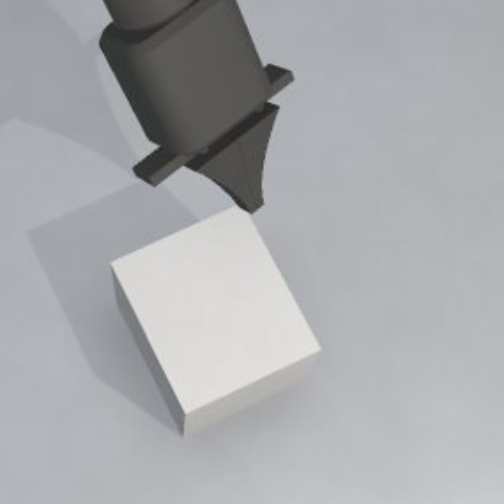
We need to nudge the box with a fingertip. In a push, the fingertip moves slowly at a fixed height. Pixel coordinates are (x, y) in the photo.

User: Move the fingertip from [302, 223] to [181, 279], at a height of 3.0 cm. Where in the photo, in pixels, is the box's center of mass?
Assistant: [211, 325]

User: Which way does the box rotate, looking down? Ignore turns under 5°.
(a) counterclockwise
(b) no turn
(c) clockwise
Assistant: a
